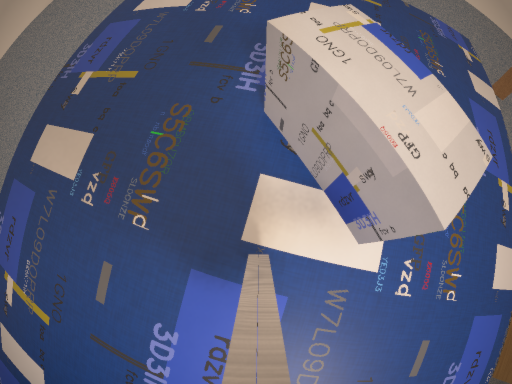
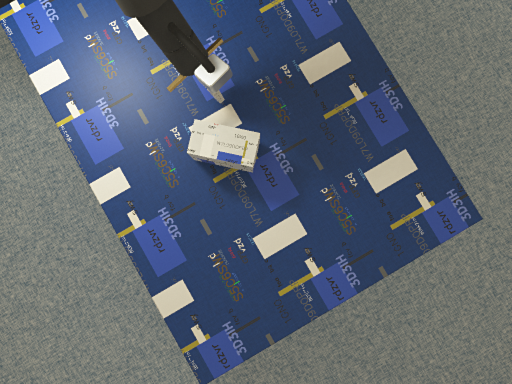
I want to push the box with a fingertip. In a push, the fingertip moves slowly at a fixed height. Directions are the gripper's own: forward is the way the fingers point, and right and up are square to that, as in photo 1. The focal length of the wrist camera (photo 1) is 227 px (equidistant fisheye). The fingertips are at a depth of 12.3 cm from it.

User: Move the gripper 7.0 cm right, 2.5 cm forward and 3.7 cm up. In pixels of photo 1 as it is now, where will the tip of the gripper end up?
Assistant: (368, 188)

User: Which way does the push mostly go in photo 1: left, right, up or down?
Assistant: right

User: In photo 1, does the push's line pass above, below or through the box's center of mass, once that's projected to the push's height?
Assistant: Below it

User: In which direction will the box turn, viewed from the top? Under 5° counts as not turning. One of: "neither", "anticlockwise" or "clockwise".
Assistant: anticlockwise
